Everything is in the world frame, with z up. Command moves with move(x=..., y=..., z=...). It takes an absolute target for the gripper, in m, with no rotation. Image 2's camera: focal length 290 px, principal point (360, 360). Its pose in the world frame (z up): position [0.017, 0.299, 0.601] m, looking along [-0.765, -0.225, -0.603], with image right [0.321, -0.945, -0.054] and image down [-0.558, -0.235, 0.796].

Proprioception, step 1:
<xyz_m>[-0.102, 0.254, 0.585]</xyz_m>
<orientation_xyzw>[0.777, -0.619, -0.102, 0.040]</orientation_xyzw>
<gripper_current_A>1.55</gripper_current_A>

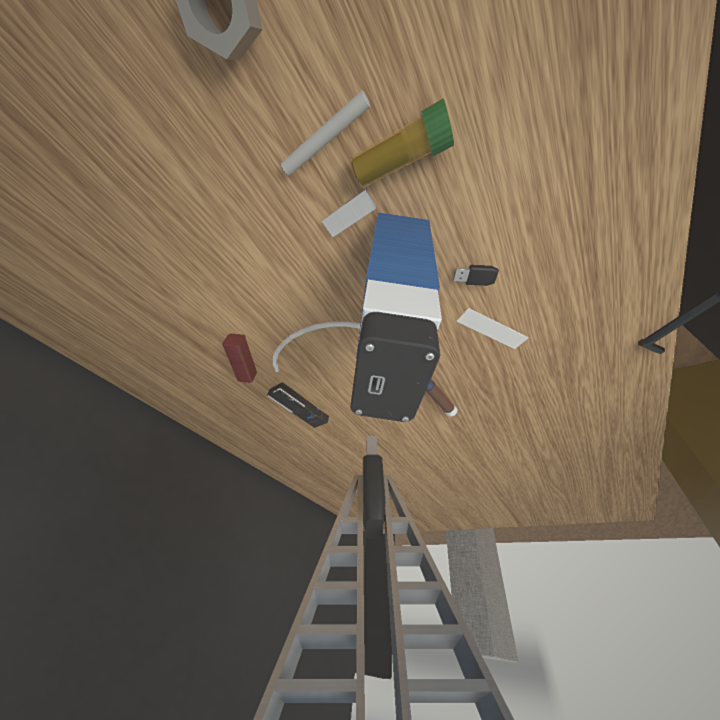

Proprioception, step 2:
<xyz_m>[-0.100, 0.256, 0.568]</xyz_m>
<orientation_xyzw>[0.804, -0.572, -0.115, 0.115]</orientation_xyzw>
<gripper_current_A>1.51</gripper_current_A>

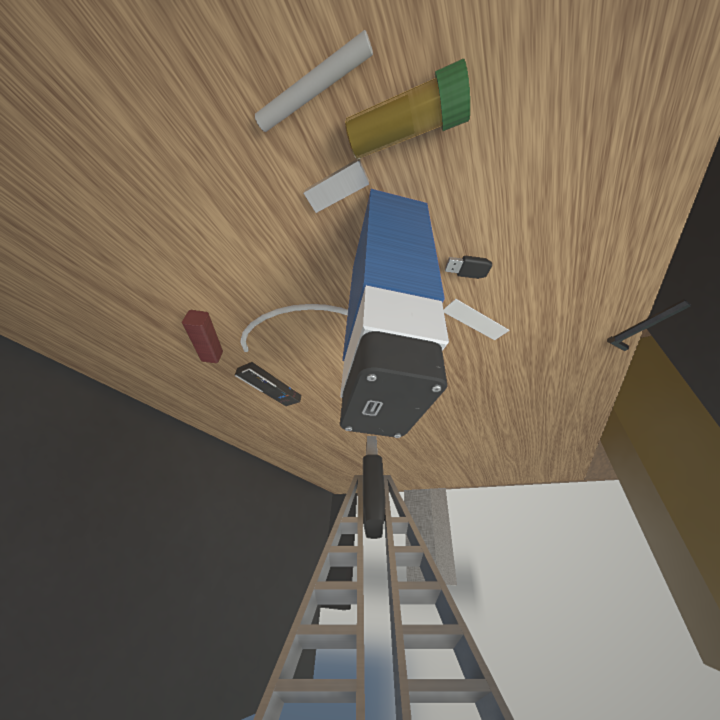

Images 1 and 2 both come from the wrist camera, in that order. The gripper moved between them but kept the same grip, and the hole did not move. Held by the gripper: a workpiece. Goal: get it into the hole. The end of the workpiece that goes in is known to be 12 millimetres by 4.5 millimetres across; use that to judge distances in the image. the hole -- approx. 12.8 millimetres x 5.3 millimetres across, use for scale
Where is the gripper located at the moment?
[-0.100, 0.256, 0.568]
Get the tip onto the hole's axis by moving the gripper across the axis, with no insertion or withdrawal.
move(x=-0.100, y=0.256, z=0.568)
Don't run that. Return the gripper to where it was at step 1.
move(x=-0.102, y=0.254, z=0.585)
